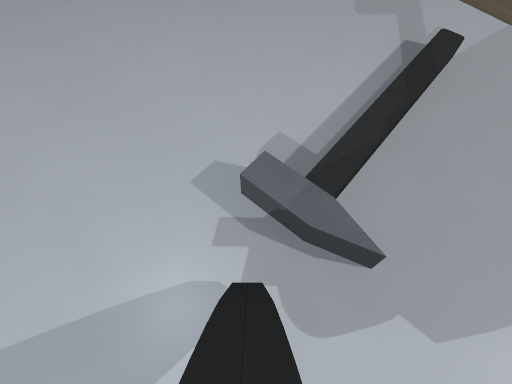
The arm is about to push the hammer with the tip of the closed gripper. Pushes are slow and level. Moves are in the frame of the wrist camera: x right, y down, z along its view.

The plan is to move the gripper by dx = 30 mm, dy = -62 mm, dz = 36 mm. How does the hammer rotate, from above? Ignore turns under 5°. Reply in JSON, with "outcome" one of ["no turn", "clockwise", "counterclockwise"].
{"outcome": "clockwise"}
